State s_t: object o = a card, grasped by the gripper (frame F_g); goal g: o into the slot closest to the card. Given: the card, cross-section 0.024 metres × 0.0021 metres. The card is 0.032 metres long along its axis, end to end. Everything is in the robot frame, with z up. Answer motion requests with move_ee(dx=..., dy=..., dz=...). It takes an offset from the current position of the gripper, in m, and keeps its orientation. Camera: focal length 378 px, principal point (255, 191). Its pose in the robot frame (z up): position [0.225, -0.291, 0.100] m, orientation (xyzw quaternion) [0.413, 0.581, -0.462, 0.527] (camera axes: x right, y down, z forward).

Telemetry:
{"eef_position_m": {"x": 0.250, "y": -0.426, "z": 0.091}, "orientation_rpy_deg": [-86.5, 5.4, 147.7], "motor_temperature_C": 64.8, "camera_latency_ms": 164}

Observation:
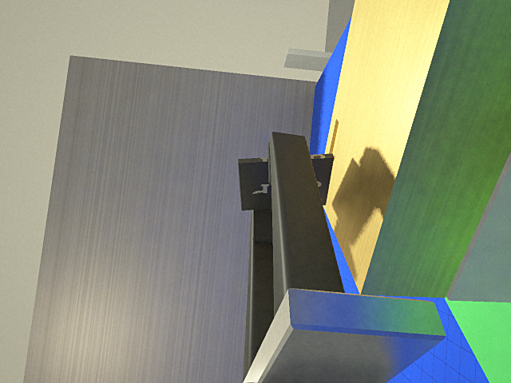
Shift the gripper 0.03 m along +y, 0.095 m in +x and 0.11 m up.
move_ee(dx=0.095, dy=0.030, dz=0.110)
